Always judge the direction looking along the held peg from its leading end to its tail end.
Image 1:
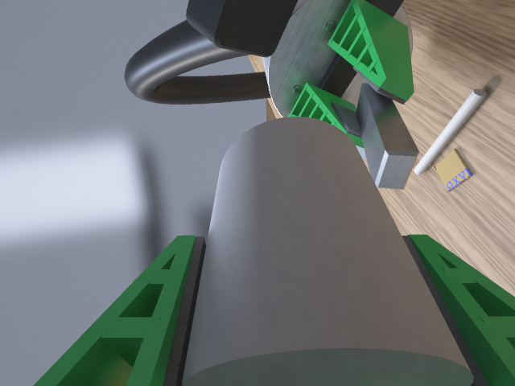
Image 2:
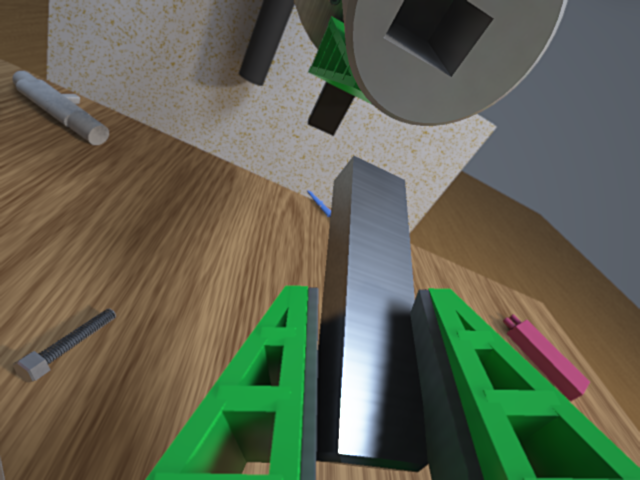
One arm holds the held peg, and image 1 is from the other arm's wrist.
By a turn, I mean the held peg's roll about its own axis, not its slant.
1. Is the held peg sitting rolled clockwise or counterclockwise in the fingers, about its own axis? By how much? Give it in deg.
Counterclockwise, 26°
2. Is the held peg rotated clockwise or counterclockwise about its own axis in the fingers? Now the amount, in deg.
Counterclockwise, 26°
